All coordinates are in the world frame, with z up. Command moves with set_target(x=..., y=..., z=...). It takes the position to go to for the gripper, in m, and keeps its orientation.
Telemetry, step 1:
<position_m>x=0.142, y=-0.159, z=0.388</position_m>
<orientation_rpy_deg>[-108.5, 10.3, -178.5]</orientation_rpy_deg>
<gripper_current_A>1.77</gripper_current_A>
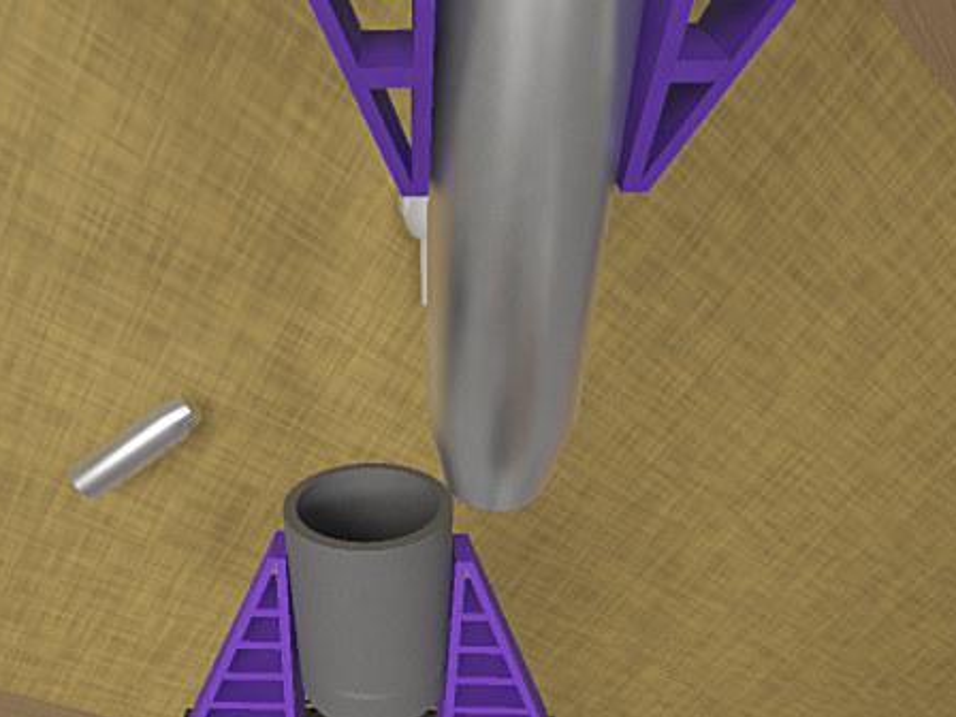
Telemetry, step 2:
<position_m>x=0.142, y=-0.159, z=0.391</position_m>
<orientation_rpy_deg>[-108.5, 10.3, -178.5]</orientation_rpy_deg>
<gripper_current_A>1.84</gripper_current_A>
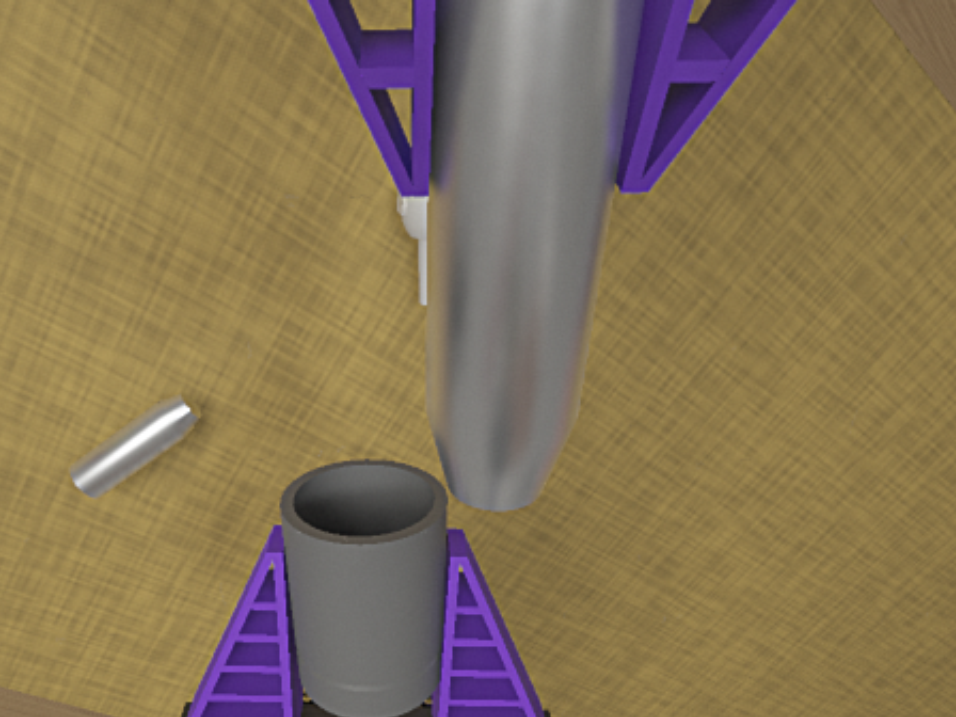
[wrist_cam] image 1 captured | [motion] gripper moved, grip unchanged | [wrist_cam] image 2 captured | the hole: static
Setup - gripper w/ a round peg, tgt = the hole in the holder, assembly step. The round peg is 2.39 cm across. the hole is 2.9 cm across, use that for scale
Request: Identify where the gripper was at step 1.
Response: x=0.142, y=-0.159, z=0.388
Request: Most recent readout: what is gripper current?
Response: 1.84 A
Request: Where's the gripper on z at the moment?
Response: 0.391
